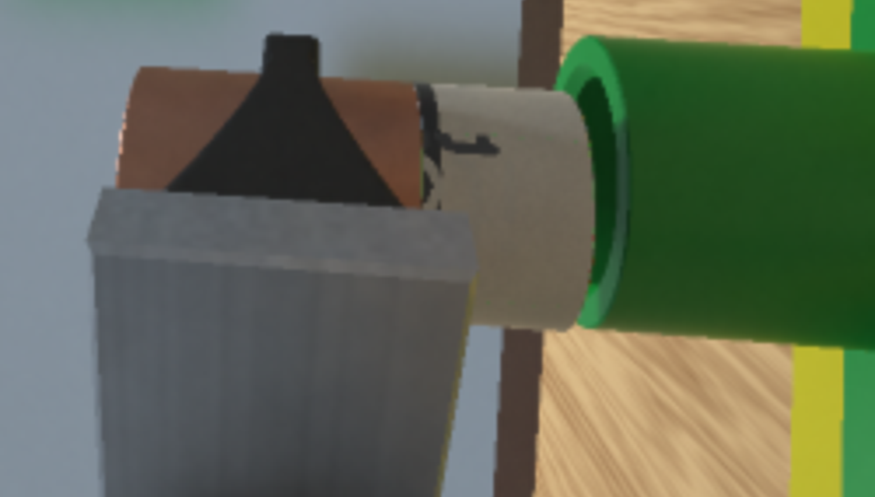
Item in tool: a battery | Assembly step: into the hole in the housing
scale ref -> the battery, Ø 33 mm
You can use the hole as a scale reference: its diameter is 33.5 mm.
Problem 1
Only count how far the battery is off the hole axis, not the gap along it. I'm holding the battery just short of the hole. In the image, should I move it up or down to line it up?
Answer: up
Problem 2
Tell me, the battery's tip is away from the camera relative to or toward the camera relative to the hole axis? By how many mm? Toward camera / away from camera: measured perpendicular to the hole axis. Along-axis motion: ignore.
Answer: toward, 23.1 mm
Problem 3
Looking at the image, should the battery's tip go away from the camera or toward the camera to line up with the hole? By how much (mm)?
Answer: away, 23.1 mm
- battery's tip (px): [561, 208]
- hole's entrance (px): [580, 178]
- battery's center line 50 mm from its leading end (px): [208, 184]
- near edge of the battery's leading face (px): [597, 213]
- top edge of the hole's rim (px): [580, 76]
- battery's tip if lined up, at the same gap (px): [523, 174]
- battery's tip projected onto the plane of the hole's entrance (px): [628, 213]
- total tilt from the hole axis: 0°
